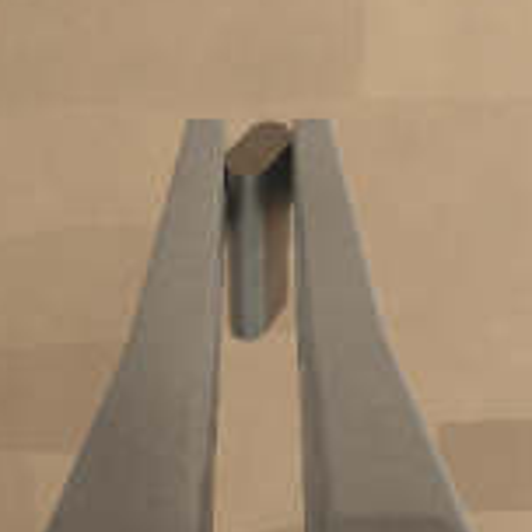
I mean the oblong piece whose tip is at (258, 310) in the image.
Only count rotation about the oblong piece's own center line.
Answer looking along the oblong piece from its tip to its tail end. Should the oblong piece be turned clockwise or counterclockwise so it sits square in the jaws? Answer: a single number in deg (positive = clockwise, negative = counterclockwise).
31

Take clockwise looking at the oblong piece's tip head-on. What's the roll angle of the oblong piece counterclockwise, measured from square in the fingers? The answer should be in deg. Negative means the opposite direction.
31
